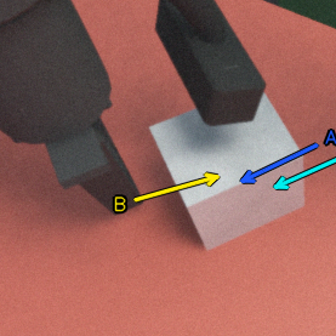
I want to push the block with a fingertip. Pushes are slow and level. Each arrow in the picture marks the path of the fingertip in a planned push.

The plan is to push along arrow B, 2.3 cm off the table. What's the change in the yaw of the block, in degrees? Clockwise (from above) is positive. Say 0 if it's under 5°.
0
